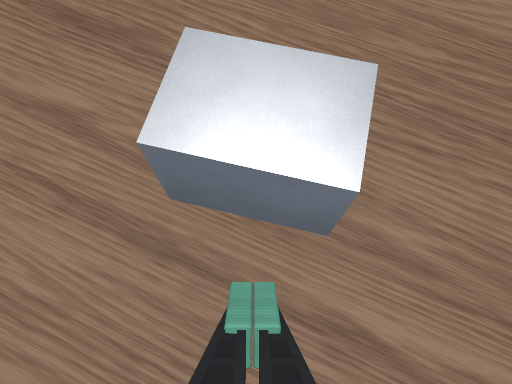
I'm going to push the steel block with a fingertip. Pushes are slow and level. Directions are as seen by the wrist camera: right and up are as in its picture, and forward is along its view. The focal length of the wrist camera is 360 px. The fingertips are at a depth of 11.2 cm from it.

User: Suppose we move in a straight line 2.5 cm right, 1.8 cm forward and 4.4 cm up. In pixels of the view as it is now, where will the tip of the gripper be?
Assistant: [322, 161]

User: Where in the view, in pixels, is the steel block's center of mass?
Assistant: [261, 139]

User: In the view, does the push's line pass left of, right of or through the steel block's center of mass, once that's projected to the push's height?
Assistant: Right of it

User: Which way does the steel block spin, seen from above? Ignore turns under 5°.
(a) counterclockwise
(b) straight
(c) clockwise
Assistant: a

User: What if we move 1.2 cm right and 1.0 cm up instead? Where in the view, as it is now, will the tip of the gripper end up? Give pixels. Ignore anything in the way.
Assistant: [290, 267]
